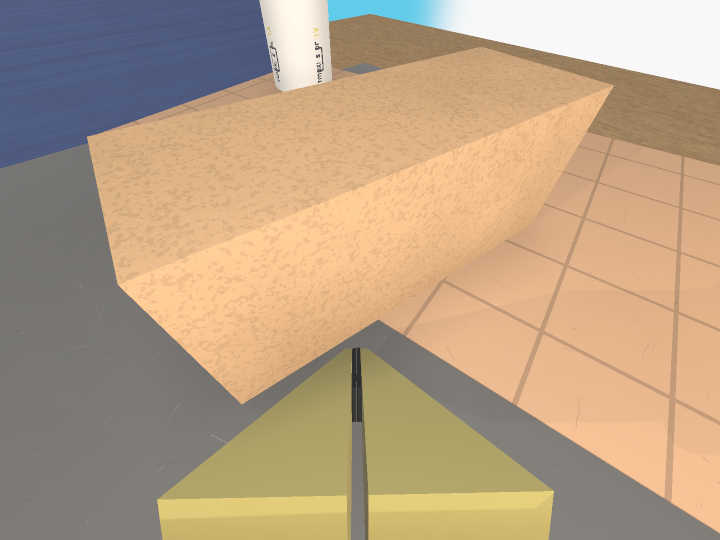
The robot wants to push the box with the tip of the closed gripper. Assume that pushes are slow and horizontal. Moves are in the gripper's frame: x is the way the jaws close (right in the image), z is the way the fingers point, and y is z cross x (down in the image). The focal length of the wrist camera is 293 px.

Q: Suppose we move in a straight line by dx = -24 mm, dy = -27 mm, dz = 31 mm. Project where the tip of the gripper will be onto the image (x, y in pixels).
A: [313, 290]

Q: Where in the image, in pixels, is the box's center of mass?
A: [382, 194]

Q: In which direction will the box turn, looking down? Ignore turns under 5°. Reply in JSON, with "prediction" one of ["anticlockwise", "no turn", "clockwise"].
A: {"prediction": "clockwise"}

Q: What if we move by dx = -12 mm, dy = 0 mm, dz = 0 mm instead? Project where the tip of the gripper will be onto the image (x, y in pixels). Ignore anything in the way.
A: [331, 361]

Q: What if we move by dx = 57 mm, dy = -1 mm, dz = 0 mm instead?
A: [476, 357]

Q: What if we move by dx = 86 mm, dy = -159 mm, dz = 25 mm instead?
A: [534, 19]

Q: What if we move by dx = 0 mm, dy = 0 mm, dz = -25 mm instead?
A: [356, 391]
